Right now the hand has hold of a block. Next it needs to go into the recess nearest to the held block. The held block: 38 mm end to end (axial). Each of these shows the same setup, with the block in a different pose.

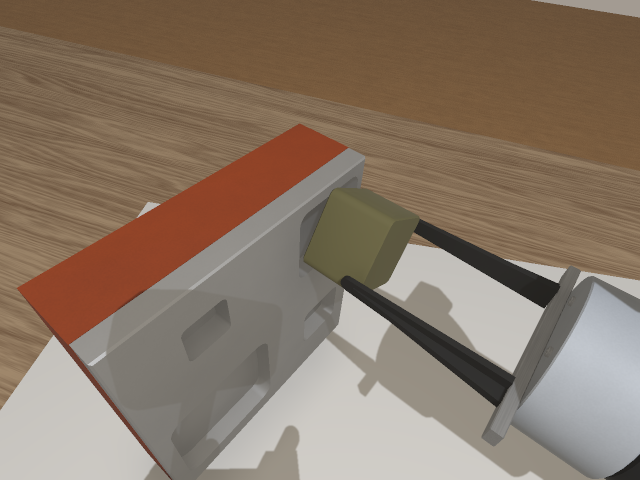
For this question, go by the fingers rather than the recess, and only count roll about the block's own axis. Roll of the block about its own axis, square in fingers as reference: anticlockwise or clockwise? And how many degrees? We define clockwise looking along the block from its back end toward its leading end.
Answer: Clockwise, 32°
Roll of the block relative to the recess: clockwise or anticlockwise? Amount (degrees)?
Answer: Clockwise, 32°
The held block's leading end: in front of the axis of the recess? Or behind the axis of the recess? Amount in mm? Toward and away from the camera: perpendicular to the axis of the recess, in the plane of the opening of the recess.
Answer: Behind, 5.7 mm
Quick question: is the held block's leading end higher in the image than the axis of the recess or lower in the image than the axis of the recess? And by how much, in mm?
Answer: Higher, 4.6 mm
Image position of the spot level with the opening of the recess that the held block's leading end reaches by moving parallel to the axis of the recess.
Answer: x=335, y=223

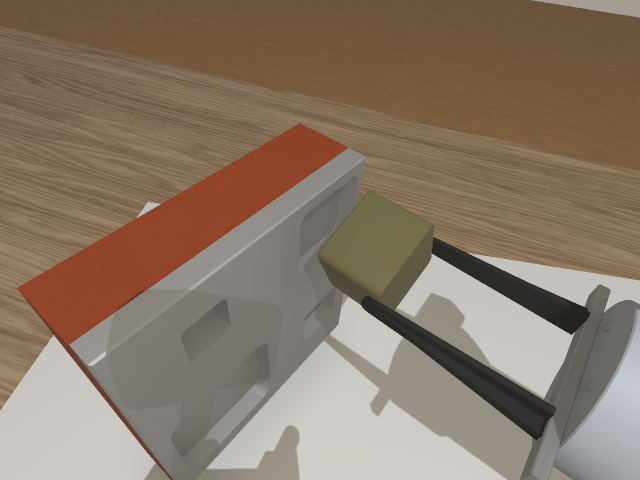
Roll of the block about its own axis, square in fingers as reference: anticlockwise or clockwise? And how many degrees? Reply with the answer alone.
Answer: Anticlockwise, 23°
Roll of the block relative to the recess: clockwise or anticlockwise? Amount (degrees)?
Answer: Anticlockwise, 23°
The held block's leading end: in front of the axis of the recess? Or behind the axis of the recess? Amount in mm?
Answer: In front, 2.9 mm
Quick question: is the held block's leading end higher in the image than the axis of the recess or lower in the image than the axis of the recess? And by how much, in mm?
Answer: Higher, 0.7 mm
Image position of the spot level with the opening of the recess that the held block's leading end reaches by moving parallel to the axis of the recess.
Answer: x=327, y=226

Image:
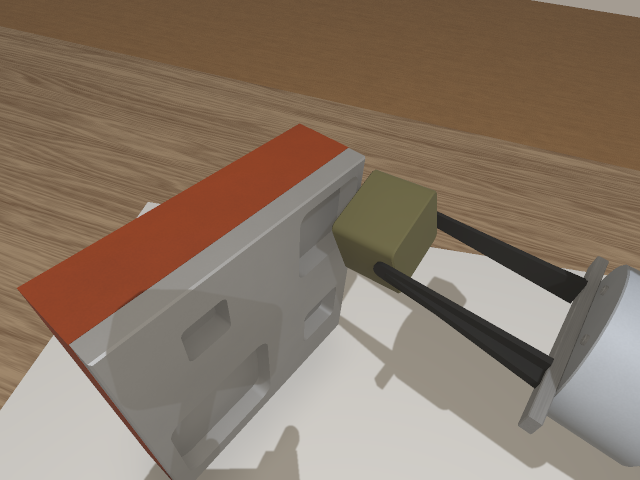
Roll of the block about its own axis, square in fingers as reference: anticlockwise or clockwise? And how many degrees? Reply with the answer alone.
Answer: Anticlockwise, 19°
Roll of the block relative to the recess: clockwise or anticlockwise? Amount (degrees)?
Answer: Anticlockwise, 18°
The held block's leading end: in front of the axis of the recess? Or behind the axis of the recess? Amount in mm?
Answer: Behind, 12.1 mm
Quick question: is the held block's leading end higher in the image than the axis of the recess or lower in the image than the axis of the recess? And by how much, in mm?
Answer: Higher, 13.6 mm
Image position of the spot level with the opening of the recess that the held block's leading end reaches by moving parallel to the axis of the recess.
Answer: x=346, y=212

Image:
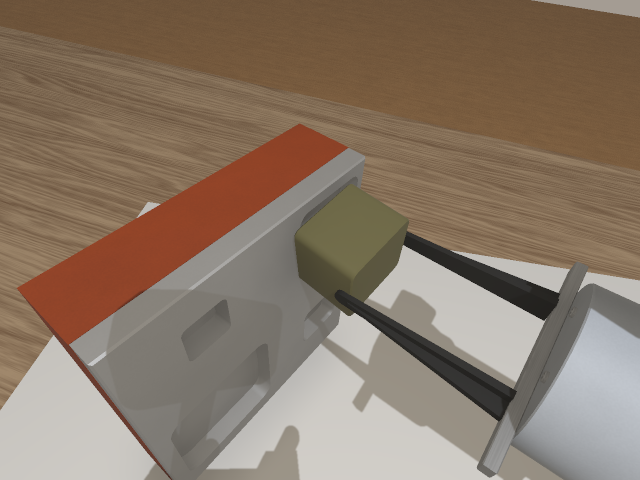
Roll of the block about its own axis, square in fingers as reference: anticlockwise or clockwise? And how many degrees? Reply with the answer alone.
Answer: 0°
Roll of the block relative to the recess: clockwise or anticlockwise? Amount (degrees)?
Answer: Anticlockwise, 9°
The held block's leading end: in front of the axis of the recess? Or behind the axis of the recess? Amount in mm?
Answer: In front, 7.0 mm
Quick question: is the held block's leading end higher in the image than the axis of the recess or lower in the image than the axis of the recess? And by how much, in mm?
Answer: Lower, 3.0 mm
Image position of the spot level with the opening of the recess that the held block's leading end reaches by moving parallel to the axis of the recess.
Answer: x=321, y=230

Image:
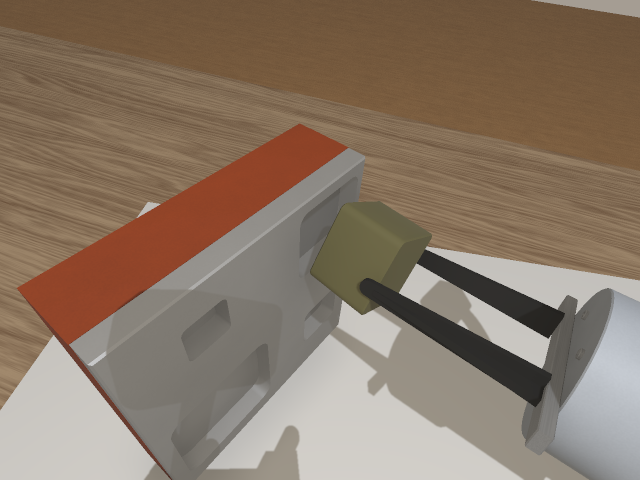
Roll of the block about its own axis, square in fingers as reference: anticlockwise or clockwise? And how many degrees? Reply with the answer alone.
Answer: Clockwise, 13°
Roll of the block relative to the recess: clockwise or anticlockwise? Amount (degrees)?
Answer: Clockwise, 30°
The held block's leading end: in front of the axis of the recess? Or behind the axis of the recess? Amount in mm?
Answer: Behind, 4.7 mm
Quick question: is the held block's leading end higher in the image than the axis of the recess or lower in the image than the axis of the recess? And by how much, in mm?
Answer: Higher, 1.2 mm
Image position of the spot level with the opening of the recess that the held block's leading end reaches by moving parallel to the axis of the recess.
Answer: x=332, y=227

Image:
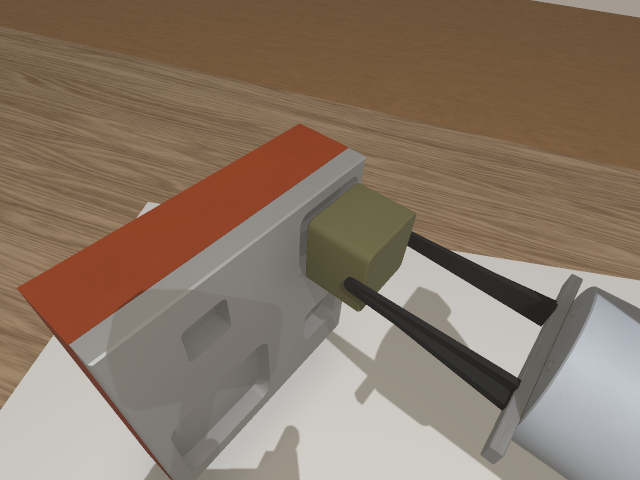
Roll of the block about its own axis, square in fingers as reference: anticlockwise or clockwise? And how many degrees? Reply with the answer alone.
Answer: 0°
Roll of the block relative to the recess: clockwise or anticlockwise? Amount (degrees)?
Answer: 0°
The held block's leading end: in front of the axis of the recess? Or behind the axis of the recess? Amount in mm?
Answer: 0.0 mm
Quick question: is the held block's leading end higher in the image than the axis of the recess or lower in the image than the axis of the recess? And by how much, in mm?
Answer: 0.0 mm
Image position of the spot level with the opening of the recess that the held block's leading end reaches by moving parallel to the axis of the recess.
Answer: x=328, y=228

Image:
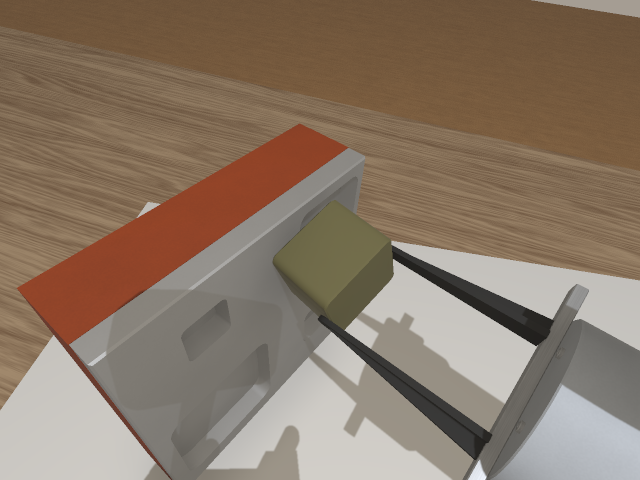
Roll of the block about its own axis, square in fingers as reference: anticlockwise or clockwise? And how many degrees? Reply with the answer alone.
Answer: 0°
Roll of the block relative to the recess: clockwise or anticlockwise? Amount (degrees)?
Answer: Anticlockwise, 20°
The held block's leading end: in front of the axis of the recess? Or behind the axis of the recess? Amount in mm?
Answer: In front, 11.9 mm
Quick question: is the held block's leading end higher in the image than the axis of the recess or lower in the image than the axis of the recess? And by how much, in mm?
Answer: Lower, 14.5 mm
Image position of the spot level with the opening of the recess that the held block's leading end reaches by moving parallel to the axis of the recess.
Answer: x=307, y=245

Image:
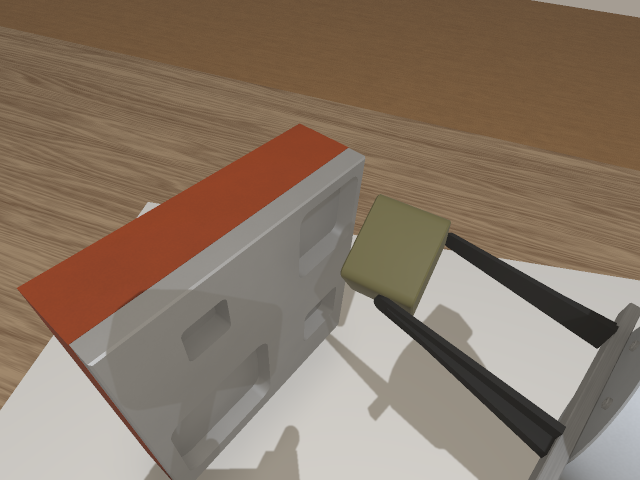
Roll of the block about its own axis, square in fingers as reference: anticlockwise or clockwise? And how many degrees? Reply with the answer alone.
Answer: Anticlockwise, 31°
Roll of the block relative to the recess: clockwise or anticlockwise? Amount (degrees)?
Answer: Anticlockwise, 31°
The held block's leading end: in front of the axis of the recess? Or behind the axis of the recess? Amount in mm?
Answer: In front, 4.2 mm
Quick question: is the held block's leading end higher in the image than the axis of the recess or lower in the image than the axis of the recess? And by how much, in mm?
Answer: Higher, 2.5 mm
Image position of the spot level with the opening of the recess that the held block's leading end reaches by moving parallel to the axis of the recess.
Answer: x=328, y=222
